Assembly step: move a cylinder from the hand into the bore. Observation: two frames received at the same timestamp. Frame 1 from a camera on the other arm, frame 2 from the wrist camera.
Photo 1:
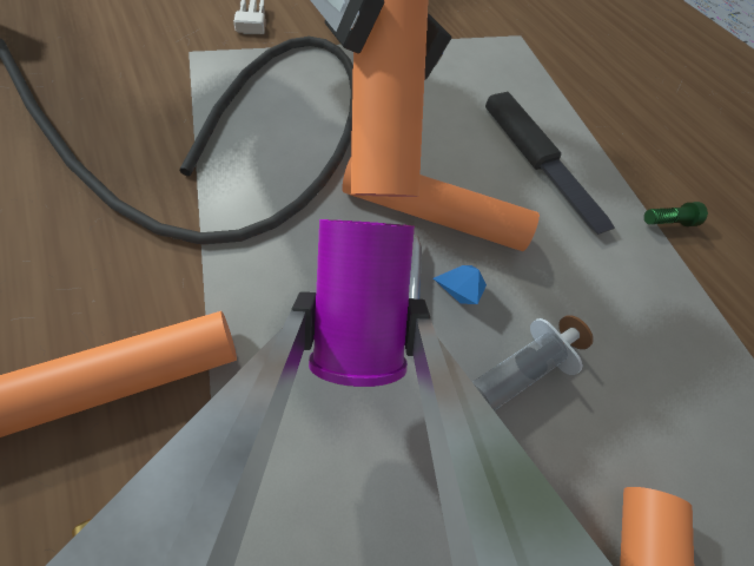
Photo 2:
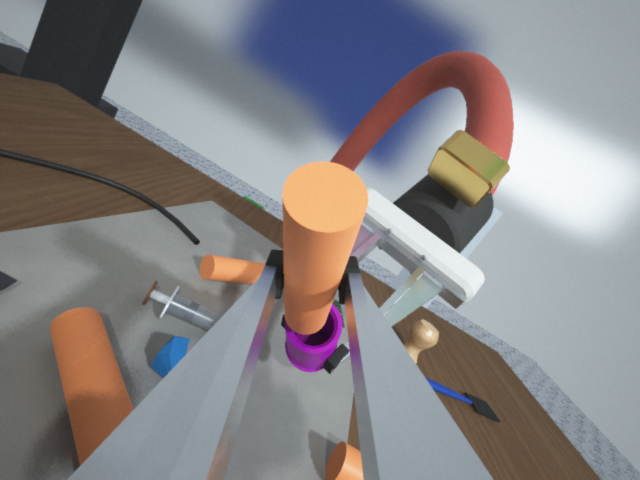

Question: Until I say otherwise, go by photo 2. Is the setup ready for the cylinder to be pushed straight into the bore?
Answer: No. Move the cylinder 5.0 mm right and 2.7 mm toward the camera. Then slide it straight in.
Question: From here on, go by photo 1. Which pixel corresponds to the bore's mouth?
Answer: (367, 222)
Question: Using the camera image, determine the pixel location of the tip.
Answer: (384, 195)
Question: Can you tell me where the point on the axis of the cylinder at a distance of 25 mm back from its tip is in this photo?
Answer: (387, 119)
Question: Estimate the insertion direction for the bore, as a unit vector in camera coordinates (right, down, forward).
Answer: [-0.07, 0.98, 0.17]
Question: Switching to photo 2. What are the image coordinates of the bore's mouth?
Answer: (313, 323)
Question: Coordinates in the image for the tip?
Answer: (305, 313)
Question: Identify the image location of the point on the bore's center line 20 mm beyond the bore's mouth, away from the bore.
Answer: (315, 312)
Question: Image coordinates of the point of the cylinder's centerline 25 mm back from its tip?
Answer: (308, 298)
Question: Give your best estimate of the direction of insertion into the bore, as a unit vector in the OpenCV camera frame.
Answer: [-0.05, 0.50, 0.87]
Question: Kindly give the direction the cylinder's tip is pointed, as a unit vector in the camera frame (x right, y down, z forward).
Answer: [-0.08, 0.47, 0.88]
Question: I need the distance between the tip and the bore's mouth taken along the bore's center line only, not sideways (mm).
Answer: 9.8 mm
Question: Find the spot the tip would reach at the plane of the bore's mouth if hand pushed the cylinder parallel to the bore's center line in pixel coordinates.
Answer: (305, 318)
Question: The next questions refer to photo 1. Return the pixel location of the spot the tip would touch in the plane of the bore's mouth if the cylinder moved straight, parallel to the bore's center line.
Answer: (382, 223)
